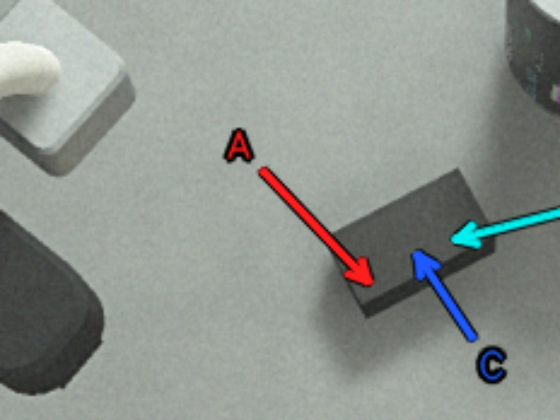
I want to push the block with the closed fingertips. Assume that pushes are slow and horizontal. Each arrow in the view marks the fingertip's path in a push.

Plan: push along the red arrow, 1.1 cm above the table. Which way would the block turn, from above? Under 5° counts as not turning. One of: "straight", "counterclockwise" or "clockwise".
counterclockwise
